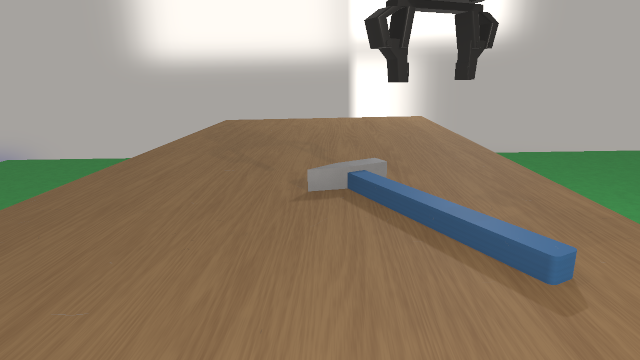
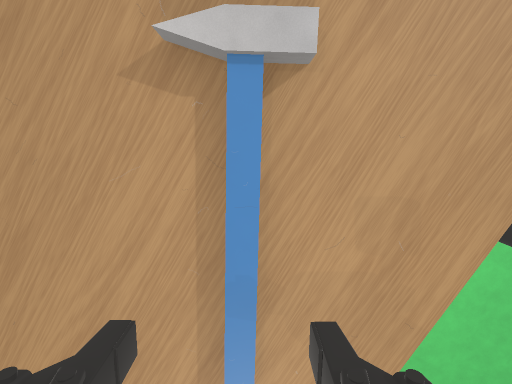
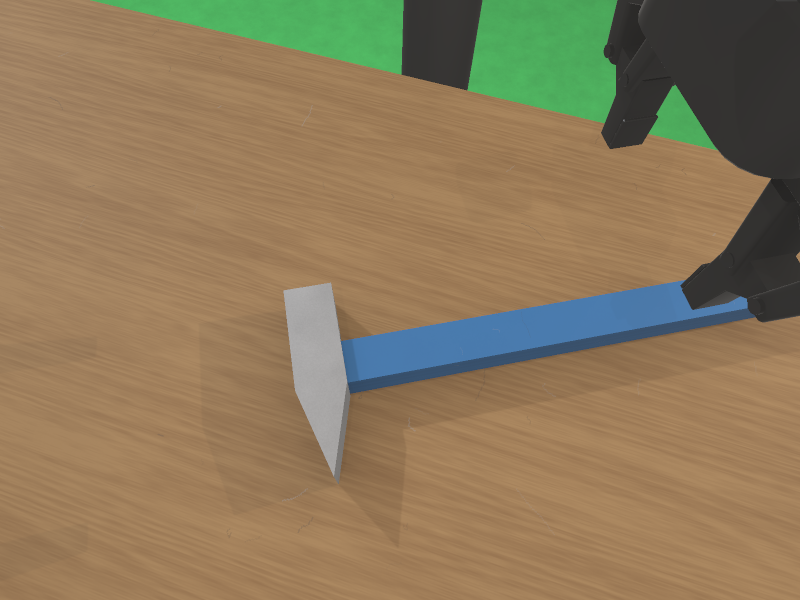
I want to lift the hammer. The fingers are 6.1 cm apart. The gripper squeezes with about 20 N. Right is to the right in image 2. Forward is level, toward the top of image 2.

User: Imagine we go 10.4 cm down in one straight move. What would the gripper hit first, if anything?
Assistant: Nothing
